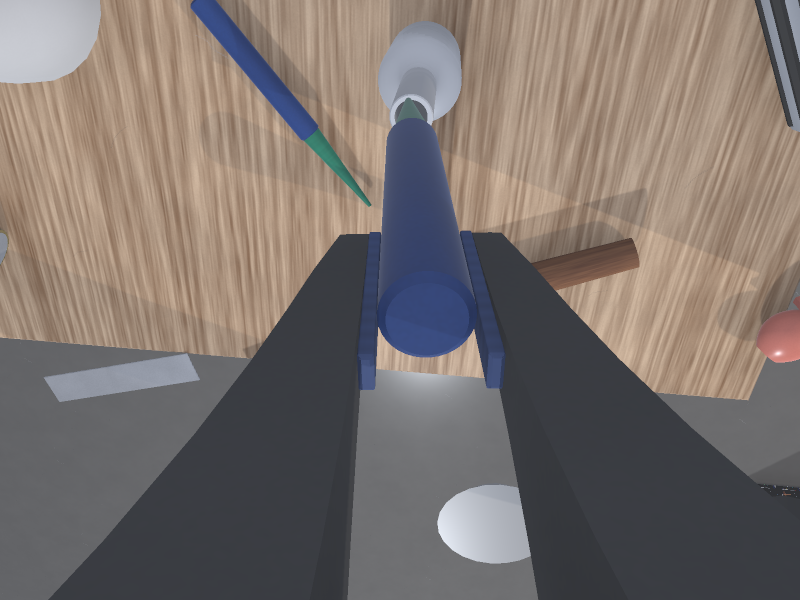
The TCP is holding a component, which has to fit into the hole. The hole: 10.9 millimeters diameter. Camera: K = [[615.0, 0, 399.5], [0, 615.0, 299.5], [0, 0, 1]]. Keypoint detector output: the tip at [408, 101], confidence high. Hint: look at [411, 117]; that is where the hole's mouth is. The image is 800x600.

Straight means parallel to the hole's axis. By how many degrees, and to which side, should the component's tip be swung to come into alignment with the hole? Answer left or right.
5 degrees, right
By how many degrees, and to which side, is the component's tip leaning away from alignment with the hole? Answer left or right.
5 degrees, left
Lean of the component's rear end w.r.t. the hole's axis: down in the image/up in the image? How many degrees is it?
up, 2 degrees
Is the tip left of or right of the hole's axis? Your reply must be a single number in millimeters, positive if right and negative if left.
0
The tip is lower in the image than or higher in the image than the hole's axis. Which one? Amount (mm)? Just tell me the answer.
higher, 9 mm
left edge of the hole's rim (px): [394, 116]
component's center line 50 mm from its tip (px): [412, 145]
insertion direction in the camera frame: [0.07, -0.50, 0.86]
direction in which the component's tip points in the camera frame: [0.00, -0.48, 0.88]
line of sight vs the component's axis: 11 degrees
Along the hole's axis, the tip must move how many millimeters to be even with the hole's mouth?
Unclear from nearly end-on: probably 14 to 36 mm. A look from the side would help.
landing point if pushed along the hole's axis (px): [411, 88]
